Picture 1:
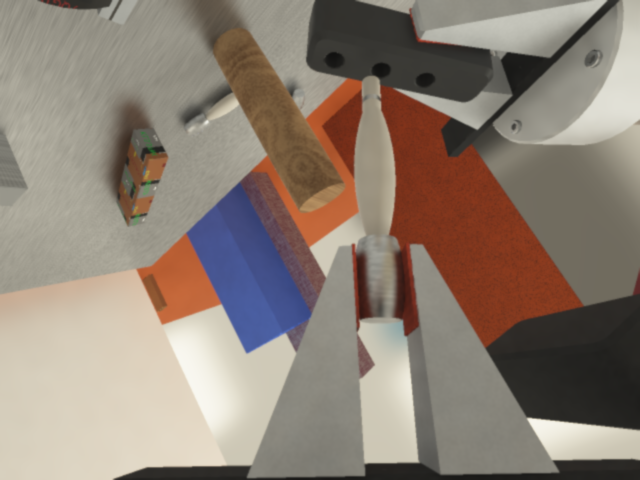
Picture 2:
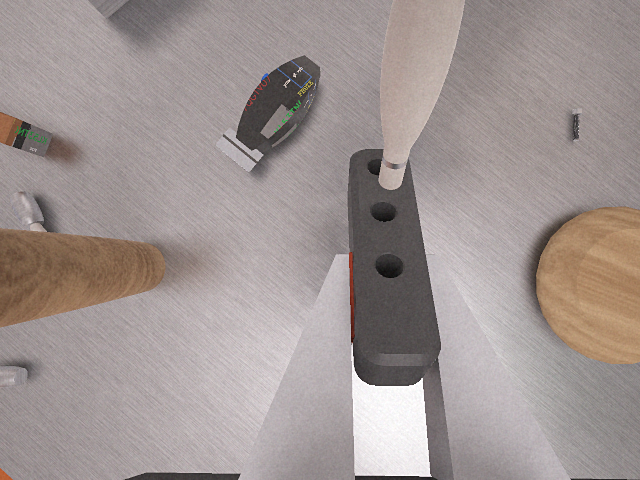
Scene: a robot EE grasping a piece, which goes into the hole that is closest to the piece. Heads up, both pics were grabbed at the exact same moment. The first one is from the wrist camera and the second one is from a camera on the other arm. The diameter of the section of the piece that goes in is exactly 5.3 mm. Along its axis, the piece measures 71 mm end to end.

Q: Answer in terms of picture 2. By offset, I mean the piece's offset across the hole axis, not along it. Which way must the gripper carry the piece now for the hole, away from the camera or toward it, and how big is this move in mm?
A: Toward the camera, 3.8 mm.
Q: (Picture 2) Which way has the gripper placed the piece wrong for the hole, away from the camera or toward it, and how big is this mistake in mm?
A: Away from the camera, 3.8 mm.
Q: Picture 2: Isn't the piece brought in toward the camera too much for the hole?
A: No
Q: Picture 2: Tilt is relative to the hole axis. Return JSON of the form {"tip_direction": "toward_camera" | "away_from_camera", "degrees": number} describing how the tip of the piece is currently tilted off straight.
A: {"tip_direction": "away_from_camera", "degrees": 1.9}
